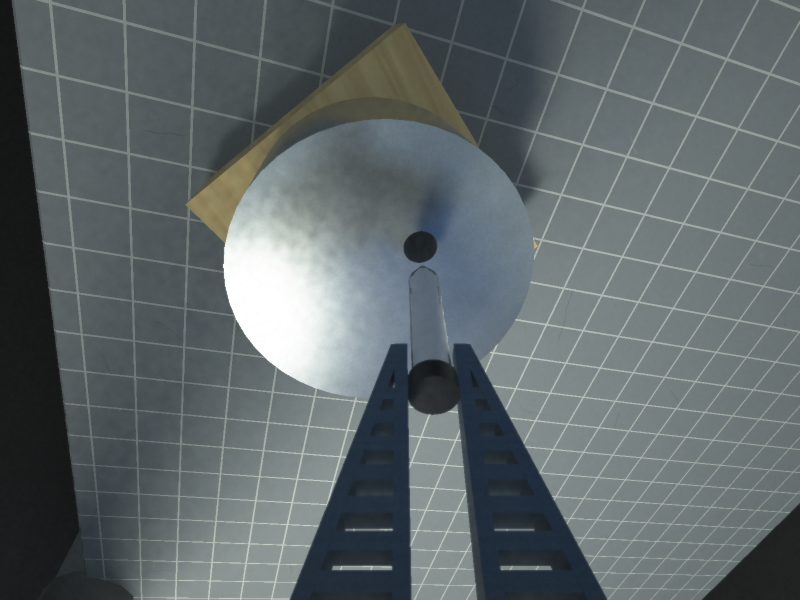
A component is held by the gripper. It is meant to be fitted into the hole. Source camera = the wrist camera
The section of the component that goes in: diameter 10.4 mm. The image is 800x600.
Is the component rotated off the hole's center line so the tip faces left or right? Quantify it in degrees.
7° right
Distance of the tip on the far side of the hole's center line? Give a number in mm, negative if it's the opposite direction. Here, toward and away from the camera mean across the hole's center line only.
+5
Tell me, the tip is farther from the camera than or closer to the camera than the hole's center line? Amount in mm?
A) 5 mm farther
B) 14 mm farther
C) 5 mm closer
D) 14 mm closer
A
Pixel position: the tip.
(422, 268)
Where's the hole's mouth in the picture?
(420, 247)
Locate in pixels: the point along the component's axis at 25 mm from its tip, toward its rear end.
(425, 305)
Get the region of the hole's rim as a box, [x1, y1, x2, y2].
[403, 231, 437, 262]
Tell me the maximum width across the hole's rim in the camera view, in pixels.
34
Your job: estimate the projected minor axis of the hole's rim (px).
31
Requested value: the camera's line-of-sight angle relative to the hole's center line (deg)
25
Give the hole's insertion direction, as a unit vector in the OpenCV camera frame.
[-0.12, -0.50, 0.86]
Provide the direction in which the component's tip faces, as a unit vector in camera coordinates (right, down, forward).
[0.00, -0.52, 0.85]
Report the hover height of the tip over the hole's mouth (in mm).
6
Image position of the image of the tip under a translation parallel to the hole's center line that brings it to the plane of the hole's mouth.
(419, 260)
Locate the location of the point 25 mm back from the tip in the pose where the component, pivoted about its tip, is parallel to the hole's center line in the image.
(435, 303)
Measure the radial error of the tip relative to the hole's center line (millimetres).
5
